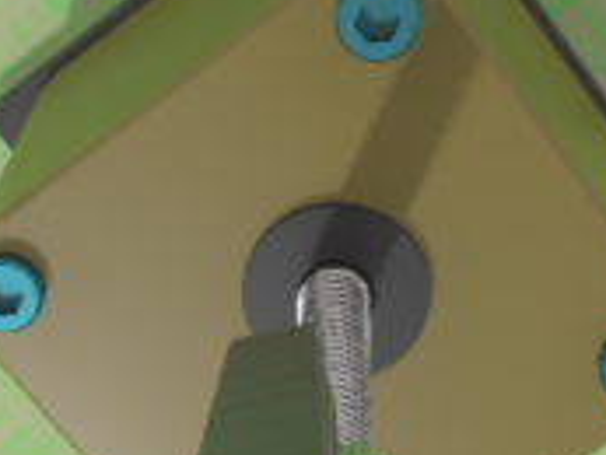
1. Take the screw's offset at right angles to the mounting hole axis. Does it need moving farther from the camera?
Yes.
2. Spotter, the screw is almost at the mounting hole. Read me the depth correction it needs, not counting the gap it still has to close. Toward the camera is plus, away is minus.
-1 mm
